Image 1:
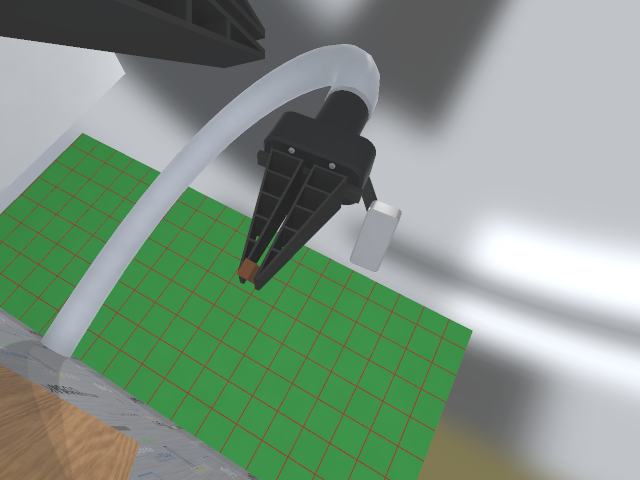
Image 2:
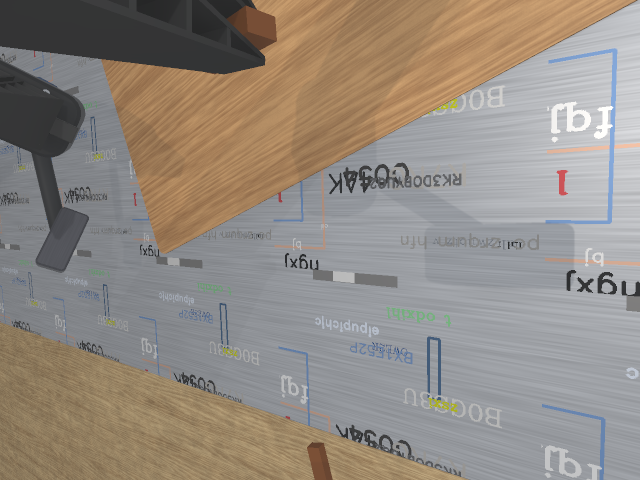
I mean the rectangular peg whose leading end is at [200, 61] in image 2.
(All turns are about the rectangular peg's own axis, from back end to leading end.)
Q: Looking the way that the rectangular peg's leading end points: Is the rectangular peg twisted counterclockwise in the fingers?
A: yes

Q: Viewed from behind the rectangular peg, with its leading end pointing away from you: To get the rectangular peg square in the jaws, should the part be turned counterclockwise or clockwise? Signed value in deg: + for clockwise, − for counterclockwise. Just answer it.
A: +5

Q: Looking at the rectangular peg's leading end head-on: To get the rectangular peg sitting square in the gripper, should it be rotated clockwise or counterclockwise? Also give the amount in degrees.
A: 5° counterclockwise

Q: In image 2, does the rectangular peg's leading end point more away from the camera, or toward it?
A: away
